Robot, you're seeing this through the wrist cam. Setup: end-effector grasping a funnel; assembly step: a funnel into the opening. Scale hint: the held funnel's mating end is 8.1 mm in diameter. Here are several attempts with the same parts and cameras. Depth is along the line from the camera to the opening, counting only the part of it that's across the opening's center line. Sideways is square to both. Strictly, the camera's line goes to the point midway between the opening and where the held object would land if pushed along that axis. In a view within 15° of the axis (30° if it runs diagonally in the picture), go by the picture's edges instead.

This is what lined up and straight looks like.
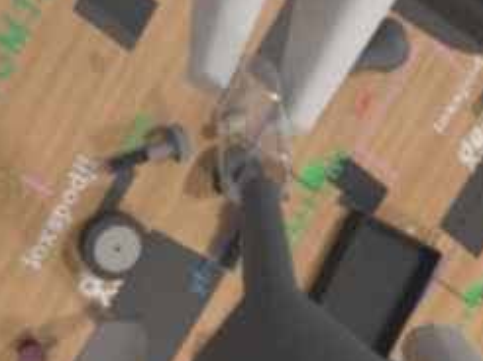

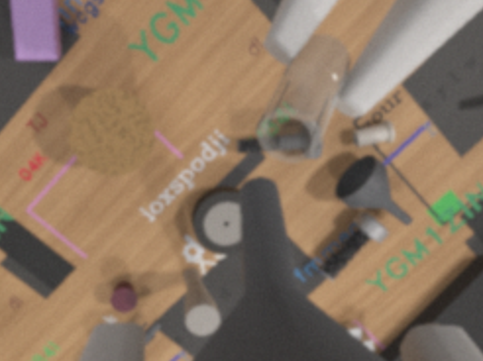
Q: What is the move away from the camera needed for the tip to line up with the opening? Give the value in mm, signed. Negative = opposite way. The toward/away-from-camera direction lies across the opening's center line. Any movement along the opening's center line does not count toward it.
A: 4.0
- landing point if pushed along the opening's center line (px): (291, 120)
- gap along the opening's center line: 21.1 mm

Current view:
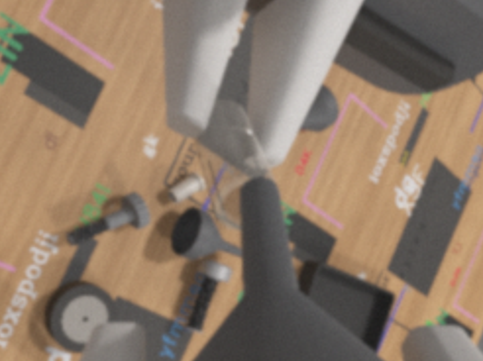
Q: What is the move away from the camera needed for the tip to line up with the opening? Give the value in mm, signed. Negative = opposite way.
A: 6.9
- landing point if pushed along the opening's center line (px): (250, 170)
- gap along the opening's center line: 6.2 mm

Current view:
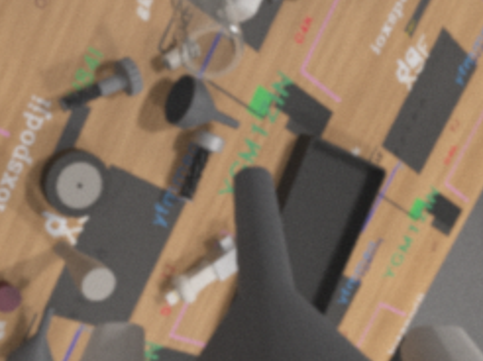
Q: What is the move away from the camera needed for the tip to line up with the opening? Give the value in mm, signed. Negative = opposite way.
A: -0.8
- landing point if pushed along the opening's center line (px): (221, 54)
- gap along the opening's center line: 34.0 mm

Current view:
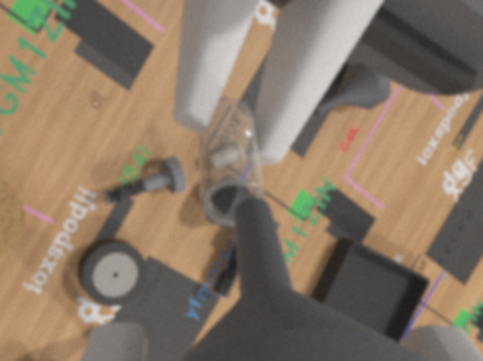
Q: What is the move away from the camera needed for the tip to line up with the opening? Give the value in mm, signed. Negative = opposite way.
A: 8.6
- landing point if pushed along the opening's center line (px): (247, 167)
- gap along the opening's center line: 12.9 mm

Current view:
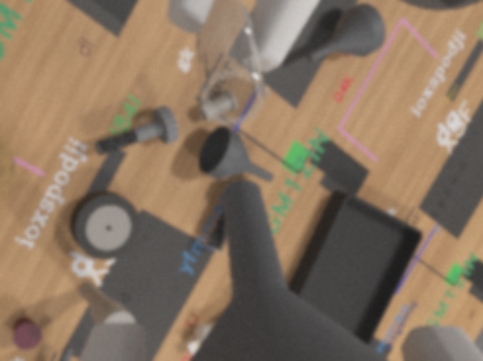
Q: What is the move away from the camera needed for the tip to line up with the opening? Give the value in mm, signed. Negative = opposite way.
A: -2.1
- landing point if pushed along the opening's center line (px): (231, 108)
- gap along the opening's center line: 24.7 mm

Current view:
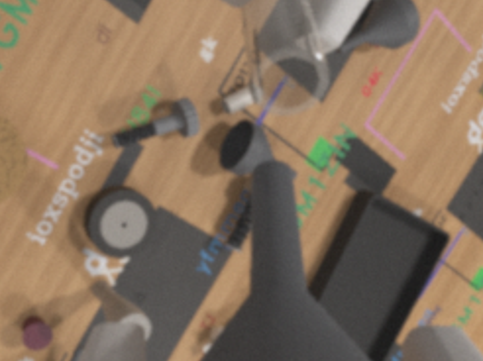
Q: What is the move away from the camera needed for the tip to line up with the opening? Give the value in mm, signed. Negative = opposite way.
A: -7.8
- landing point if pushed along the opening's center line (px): (265, 128)
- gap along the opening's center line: 11.7 mm

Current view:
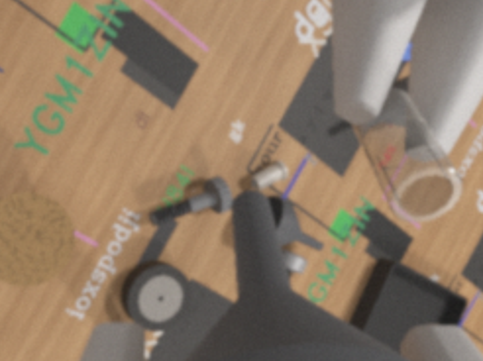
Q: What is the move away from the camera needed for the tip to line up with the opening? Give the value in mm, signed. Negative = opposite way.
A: 16.4
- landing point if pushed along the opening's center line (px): (246, 187)
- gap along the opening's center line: 5.1 mm
